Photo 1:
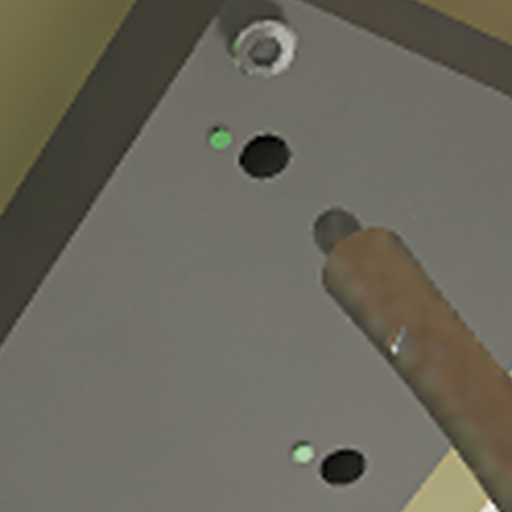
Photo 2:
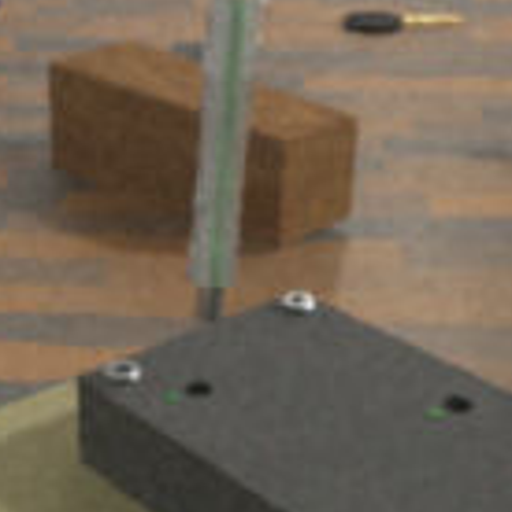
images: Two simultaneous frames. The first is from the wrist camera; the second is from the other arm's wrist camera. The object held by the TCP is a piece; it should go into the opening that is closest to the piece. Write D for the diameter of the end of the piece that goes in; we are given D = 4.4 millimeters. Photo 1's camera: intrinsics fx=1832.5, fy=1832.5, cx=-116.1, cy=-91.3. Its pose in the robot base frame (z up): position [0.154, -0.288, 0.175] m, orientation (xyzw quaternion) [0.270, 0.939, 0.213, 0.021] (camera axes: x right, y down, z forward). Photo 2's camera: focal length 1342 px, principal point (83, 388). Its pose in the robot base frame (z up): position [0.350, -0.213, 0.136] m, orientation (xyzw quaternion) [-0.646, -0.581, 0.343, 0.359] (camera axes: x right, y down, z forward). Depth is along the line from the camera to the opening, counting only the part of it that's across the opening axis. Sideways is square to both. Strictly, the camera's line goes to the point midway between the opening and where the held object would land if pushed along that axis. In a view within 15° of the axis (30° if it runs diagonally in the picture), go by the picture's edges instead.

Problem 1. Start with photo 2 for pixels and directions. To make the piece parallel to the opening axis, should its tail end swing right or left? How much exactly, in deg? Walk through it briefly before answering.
Tip at (207, 317)
30 mm back along its center line: (223, 134)
If it were straight, that would be at (212, 142)
The difference has a component of 11.9 px right
At about 6.61 px/mm, that's 11.9 / 6.61 = 1.8 mm
Its tail end leans asin(1.8 / 30) = 3° that way, so its tip points left
Answer: left, 3°
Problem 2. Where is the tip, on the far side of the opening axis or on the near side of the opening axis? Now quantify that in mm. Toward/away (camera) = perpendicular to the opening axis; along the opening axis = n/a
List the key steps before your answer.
Photo 2: tip at (207, 317), opening at (197, 389)
Photo 1: tip at (331, 226), opening at (265, 156)
Let g be the gap along the axis, d the offset away from photo 2's camera, and s the offset to the right in photo 2
s ≈ 1.4 mm
In photo 2 it looks 11.6 mm out along the axis: 0.86 g + 0.51 d = 11.6
In photo 1 it looks 2.7 mm across the axis (right is positive): 0.99 d - 0.1 s = 2.7
Solving: g = 11.8 mm, d = 2.9 mm
Answer: far side, 2.9 mm
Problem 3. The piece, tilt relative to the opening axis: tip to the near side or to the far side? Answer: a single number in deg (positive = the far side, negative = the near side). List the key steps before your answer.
Tip at (207, 317)
30 mm back along its center line: (223, 134)
If it were straight, that would be at (212, 142)
The difference has a component of 10.1 px to the far side
At about 2.26 px/mm, that's 10.1 / 2.26 = 4.5 mm
Its tail end leans asin(4.5 / 30) = 9° that way, so its tip points to the near side
Answer: -9
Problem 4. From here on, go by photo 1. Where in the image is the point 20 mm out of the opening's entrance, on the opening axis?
(324, 277)
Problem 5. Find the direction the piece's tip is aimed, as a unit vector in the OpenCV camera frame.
[-0.24, -0.40, 0.88]
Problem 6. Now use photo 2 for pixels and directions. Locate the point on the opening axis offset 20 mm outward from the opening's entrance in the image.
(199, 280)
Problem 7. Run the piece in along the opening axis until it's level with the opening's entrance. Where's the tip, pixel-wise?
(206, 380)
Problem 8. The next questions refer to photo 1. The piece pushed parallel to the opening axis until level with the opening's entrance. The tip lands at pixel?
(296, 158)
